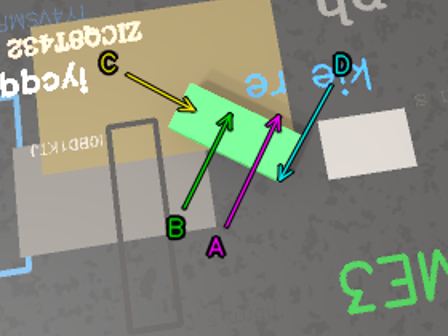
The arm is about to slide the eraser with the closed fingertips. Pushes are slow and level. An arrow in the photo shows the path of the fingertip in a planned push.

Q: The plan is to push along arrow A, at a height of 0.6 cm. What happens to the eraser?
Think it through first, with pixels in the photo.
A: The push goes from (226, 226) to (278, 116).
In the photo, it goes mostly up.
The center of mass is at (235, 133).
The push's line passes right of the center of mass.
Pushing up, right of the center of mass, turns it counterclockwise.
Answer: It slides, and turns counterclockwise by about 55° (seen from above).
